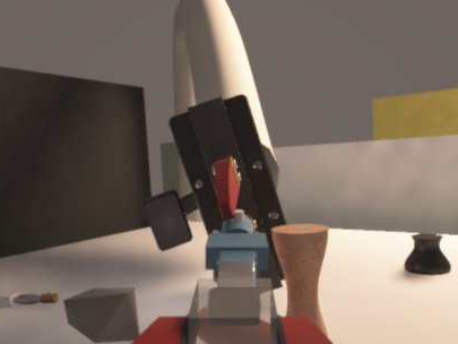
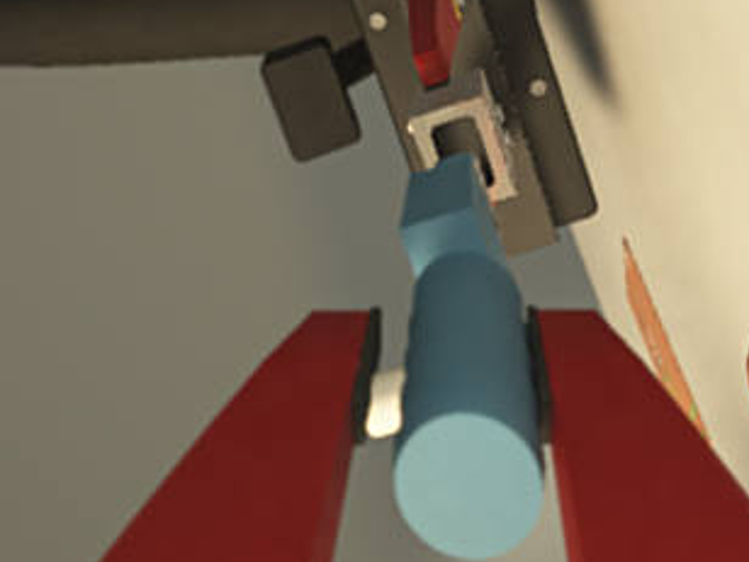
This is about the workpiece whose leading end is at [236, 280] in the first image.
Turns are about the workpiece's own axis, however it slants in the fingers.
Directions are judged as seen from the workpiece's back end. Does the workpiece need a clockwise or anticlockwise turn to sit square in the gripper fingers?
Clockwise
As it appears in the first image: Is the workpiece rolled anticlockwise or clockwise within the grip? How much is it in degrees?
Clockwise, 17.9°
